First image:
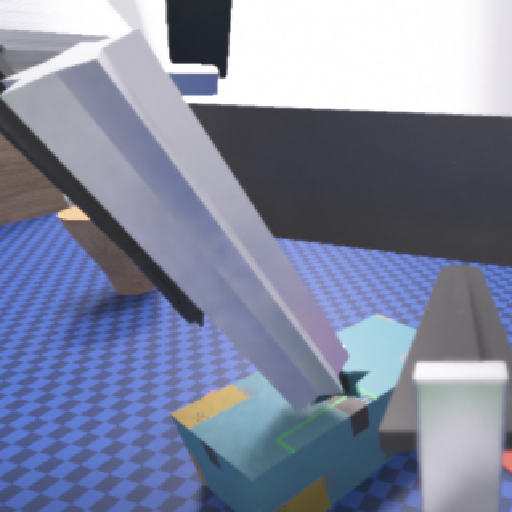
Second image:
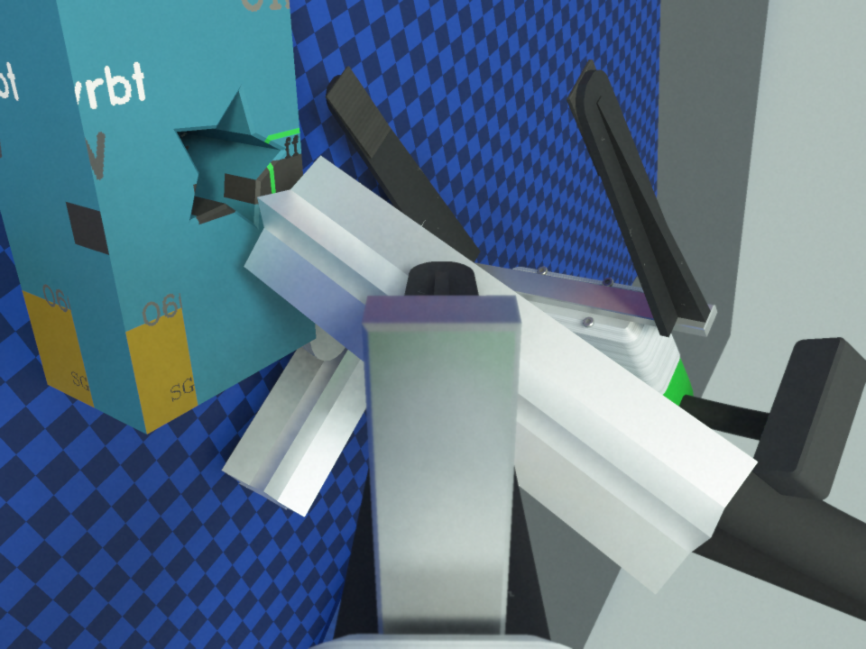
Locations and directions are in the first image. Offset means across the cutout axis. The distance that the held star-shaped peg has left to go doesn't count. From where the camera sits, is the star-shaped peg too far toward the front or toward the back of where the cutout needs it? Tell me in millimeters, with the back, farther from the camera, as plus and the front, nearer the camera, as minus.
-14.6 mm
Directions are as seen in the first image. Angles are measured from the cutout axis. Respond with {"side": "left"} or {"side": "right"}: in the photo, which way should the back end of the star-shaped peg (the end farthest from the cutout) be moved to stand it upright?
{"side": "right"}
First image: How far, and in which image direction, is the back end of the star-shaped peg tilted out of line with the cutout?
19° to the left
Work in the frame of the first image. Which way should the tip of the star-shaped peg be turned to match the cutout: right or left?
Left
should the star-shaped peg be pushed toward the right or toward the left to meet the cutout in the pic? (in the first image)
toward the right
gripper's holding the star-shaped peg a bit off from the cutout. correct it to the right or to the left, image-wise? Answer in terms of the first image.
to the right
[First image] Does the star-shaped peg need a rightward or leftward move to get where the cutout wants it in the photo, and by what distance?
Rightward, 8.2 mm
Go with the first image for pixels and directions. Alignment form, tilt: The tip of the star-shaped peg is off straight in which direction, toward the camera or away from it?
The tip is off straight by 12° away from the camera.
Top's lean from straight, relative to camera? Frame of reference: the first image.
12° toward the camera.
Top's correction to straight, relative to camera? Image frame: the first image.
12° away from the camera.
